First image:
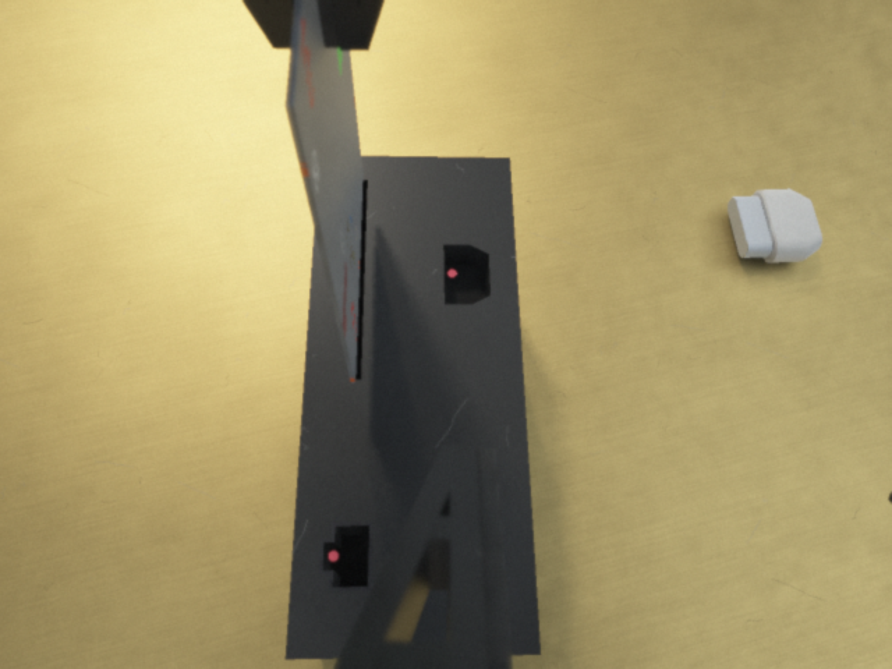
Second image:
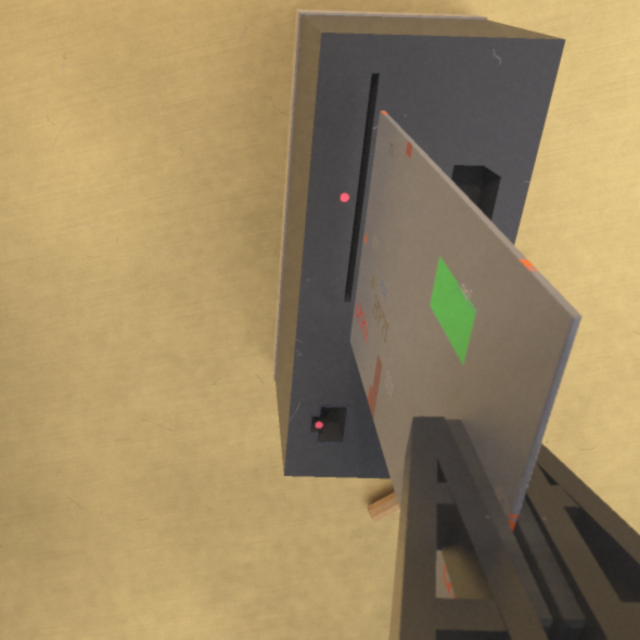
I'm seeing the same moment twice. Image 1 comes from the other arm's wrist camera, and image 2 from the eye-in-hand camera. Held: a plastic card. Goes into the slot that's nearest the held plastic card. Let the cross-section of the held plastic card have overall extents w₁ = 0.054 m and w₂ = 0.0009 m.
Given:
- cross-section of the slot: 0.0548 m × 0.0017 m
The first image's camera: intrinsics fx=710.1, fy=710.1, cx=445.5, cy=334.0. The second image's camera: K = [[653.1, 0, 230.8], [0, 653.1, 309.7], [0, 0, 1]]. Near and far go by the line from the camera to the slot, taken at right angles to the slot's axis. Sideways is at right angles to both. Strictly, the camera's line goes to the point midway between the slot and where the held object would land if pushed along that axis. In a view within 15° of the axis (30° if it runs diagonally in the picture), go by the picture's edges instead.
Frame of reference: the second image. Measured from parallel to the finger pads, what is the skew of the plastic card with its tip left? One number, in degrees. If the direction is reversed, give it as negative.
0

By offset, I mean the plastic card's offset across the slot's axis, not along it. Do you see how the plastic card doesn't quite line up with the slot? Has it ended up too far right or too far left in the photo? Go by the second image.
It's ended up too far left.

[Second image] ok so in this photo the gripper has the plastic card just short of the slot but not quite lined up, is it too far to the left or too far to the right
too far to the left

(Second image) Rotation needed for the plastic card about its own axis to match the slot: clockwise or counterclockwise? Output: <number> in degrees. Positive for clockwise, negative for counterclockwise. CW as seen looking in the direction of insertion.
0

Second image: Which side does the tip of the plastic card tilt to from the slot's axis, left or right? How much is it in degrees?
0°

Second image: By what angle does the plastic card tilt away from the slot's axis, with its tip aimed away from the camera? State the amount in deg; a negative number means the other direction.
0

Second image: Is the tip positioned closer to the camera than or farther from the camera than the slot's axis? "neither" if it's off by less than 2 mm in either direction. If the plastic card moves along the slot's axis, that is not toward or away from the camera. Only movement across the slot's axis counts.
farther
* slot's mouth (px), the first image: (361, 273)
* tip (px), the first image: (357, 271)
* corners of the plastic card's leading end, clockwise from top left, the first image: (359, 177), (362, 177), (355, 377), (351, 377)
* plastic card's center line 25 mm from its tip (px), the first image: (348, 210)
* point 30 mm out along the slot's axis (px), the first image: (351, 204)
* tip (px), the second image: (365, 235)
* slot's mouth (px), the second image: (360, 197)
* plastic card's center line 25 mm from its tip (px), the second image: (388, 285)
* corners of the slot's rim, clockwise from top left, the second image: (371, 76), (379, 76), (350, 300), (344, 299)
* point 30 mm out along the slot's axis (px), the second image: (386, 248)
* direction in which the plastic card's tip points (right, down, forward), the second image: [0.01, -0.48, 0.88]
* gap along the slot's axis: 10.7 mm
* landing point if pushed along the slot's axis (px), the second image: (357, 218)
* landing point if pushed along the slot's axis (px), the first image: (360, 292)

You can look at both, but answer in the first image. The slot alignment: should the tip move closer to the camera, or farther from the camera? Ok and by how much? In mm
5.0 mm farther
